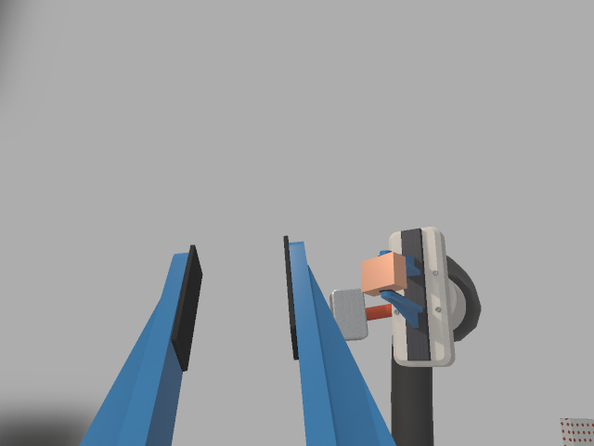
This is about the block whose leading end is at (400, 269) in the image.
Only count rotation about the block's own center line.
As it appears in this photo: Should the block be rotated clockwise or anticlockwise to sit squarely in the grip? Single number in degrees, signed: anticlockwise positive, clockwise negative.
4
